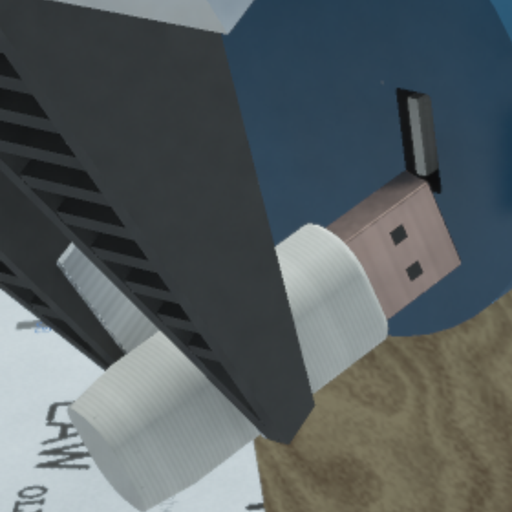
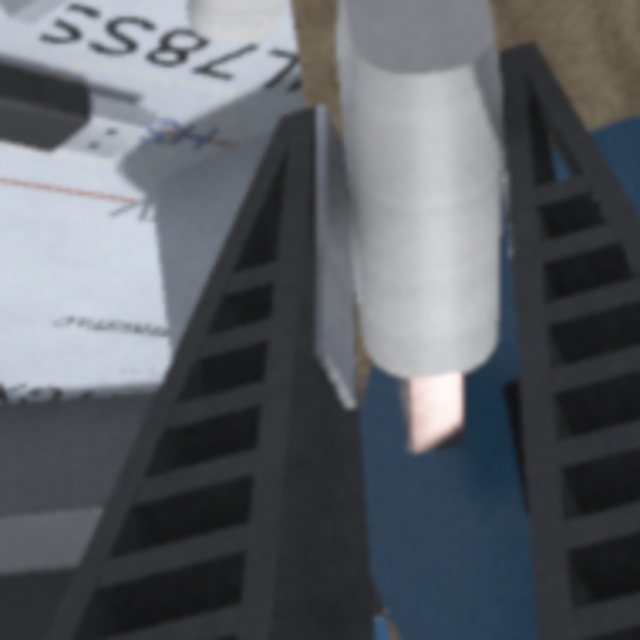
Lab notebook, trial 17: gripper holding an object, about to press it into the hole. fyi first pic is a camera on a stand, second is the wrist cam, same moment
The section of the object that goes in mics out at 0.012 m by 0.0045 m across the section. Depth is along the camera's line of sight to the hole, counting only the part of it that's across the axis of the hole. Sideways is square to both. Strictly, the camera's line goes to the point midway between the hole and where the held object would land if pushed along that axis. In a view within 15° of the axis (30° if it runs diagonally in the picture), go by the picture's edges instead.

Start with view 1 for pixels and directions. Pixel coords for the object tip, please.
(434, 216)

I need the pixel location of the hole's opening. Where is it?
(418, 141)

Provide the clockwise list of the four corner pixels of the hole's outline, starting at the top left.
(395, 87), (430, 94), (442, 194), (407, 186)

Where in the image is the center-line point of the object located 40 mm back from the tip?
(139, 435)

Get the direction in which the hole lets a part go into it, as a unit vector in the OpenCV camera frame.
[0.49, -0.42, 0.77]

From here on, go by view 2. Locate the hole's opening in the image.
(541, 443)

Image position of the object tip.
(427, 392)

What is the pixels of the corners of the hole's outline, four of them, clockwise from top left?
(501, 383), (555, 369), (582, 506), (526, 519)

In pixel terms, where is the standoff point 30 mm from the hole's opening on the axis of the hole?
(452, 339)

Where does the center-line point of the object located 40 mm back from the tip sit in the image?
(417, 48)

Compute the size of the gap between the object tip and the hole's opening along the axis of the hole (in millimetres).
7.5 mm

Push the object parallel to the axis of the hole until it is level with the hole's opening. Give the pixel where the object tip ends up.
(450, 415)

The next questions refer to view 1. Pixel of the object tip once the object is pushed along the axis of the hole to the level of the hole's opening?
(475, 188)

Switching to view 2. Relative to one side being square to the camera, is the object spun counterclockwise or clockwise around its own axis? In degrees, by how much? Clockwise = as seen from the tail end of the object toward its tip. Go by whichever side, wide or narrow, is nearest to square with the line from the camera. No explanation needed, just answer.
Counterclockwise, 7°

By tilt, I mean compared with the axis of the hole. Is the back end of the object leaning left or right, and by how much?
Right, 13°

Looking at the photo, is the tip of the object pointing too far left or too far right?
It's pointing too far left.

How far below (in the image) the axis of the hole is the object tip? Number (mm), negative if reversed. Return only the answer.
-3.0

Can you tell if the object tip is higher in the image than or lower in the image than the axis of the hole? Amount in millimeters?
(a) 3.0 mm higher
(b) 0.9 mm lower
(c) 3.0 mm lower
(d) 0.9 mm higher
a

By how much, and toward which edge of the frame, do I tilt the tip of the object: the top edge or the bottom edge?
19° toward the top edge

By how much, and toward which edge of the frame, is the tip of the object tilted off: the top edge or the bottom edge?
19° toward the bottom edge

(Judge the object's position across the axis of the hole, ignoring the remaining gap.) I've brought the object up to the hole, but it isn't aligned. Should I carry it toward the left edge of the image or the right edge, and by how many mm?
The right edge, 8.1 mm

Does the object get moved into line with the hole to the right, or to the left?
right

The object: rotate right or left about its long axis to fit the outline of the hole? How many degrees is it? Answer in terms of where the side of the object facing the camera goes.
Left, 1°

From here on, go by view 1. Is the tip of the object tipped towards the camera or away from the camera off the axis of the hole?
Towards

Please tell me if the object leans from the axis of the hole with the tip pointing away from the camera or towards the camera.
Towards
